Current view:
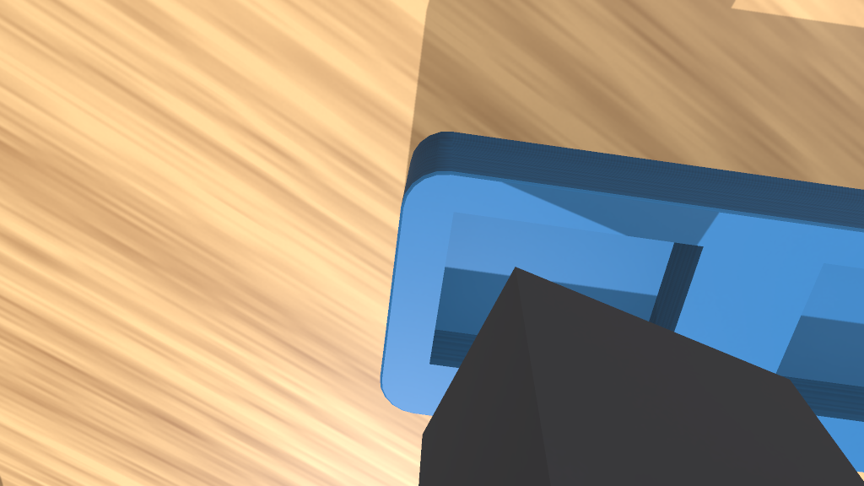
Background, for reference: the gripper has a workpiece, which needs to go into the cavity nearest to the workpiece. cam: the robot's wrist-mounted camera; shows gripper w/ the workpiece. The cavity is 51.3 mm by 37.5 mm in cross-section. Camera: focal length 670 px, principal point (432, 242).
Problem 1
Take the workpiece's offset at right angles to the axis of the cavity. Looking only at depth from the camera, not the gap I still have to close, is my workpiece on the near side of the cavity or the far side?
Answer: It's on the far side.
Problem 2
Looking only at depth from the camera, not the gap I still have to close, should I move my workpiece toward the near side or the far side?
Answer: Toward the near side.
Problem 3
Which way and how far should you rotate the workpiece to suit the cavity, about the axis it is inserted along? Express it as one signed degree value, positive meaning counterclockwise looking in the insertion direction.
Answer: +16°
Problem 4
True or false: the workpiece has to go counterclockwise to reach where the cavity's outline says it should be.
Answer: True.
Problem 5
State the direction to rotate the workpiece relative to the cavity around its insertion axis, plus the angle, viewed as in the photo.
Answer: counterclockwise, 16°
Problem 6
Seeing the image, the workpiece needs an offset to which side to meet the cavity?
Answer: The left
